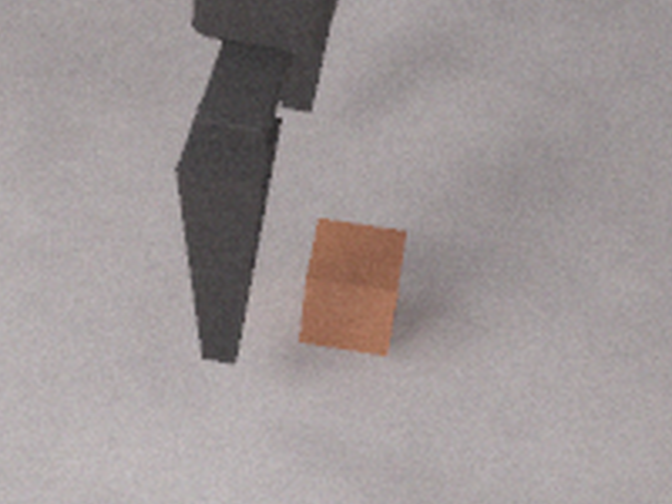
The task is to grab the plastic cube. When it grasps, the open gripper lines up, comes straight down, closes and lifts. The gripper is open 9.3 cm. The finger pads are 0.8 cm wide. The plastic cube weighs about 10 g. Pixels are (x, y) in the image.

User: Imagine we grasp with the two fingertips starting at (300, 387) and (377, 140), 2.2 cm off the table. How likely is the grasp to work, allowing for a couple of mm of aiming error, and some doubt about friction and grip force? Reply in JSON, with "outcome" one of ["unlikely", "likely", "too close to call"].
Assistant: {"outcome": "too close to call"}
